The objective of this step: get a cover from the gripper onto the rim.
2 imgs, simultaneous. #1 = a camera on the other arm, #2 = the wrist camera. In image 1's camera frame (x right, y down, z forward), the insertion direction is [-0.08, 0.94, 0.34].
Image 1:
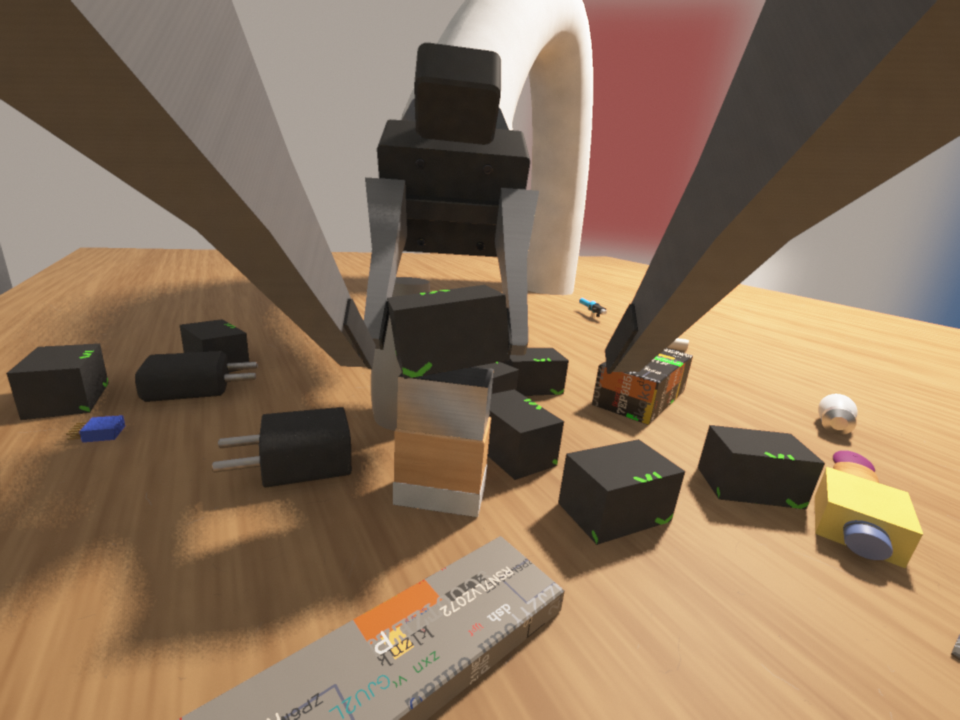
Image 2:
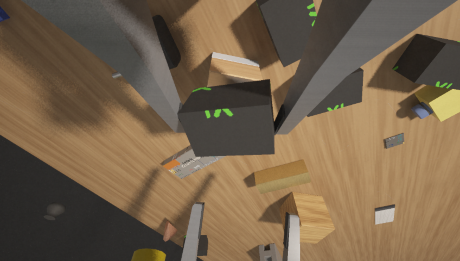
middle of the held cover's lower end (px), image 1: [451, 359]
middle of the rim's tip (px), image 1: [448, 372]
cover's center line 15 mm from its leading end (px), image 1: [446, 322]
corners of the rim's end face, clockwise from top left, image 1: [412, 359], [493, 368], [487, 388], [398, 376]
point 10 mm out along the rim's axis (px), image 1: [449, 348]
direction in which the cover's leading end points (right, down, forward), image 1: [0.08, 0.94, 0.33]
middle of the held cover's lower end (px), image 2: [235, 106]
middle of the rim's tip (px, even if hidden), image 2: [233, 108]
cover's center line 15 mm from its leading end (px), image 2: [231, 121]
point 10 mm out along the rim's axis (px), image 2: [233, 118]
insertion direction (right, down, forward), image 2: [0.00, -0.63, 0.77]
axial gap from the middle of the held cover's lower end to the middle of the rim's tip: 4 mm
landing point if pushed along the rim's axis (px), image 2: [235, 102]
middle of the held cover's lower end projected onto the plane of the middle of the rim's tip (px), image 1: [450, 368]

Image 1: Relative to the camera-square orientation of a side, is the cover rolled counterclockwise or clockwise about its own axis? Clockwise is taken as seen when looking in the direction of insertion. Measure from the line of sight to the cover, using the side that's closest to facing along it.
counterclockwise

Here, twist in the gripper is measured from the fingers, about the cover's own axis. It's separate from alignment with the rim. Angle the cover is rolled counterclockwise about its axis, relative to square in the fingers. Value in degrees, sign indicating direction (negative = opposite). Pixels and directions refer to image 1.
13

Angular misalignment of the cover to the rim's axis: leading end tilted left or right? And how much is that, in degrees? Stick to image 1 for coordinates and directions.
10 degrees right

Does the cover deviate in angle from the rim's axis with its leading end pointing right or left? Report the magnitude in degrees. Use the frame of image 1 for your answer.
10 degrees right

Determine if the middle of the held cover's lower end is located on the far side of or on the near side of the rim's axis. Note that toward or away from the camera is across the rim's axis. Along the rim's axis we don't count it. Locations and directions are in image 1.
far side

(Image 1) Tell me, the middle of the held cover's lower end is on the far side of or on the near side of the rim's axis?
far side

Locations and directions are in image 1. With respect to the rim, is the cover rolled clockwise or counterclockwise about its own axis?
counterclockwise

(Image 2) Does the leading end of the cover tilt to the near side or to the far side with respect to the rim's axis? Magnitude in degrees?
2 degrees to the far side

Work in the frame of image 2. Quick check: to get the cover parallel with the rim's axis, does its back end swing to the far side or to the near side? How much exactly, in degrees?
2 degrees to the far side
